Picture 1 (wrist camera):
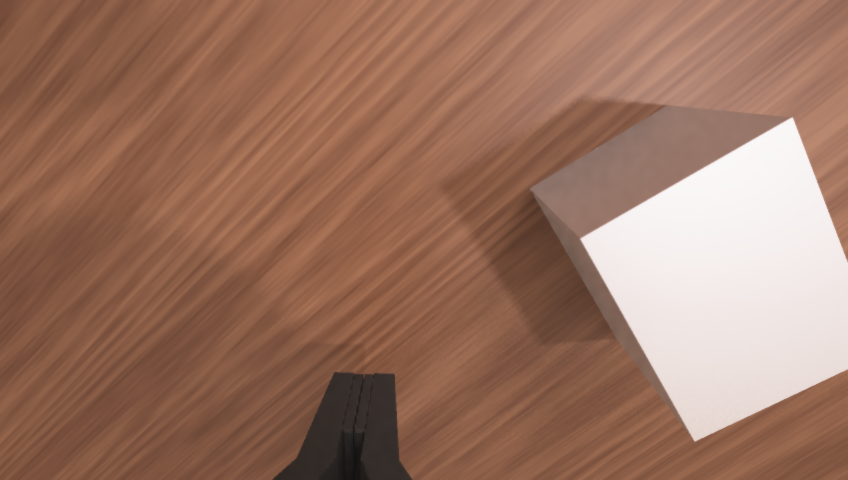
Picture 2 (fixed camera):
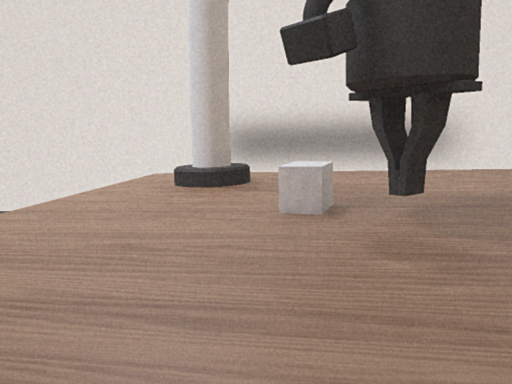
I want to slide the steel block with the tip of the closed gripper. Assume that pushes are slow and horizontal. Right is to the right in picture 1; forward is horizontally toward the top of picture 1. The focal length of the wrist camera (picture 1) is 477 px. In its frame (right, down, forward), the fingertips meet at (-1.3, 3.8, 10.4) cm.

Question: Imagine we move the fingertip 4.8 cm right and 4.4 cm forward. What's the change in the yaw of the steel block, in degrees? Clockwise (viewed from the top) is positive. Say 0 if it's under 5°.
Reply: 35

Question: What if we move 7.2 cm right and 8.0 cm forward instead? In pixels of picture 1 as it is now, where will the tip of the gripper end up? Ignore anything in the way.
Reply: (782, 13)

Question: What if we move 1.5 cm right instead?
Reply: (433, 415)

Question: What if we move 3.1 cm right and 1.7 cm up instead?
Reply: (520, 475)

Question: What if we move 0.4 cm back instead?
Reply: (365, 432)
